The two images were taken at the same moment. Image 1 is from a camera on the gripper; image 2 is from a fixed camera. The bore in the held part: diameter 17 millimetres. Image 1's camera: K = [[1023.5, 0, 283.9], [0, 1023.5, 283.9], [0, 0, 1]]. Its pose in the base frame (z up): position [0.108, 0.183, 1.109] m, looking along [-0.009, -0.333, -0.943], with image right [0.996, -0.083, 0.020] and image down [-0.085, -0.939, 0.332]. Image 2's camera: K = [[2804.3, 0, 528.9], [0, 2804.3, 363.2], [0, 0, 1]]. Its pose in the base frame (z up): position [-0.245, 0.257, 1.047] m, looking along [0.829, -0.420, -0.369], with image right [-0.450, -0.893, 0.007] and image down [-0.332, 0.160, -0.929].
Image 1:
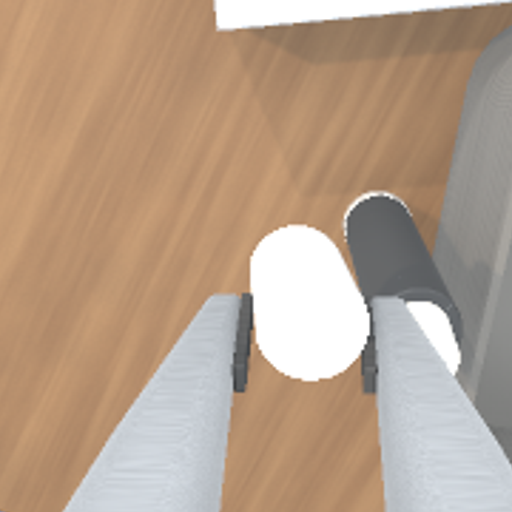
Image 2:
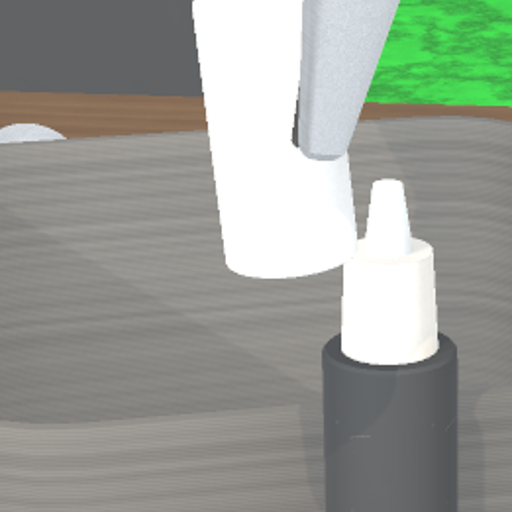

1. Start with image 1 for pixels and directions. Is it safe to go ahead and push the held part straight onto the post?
Not yet. Swing the held part's tail end 3 deg to the left and 4 deg away from the viewer, pivoting on its leading end. Shift the held part 22 mm to the right and 32 mm away from the viewer. Then push it straight on.
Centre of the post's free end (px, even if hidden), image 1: (436, 379)
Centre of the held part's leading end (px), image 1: (296, 271)
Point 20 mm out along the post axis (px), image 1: (452, 422)
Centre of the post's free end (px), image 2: (387, 184)
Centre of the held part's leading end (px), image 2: (292, 256)
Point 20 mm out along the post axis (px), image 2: (386, 59)
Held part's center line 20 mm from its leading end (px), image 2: (276, 122)
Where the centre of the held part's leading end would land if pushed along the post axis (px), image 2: (292, 263)
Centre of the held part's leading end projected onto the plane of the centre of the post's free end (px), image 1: (296, 269)
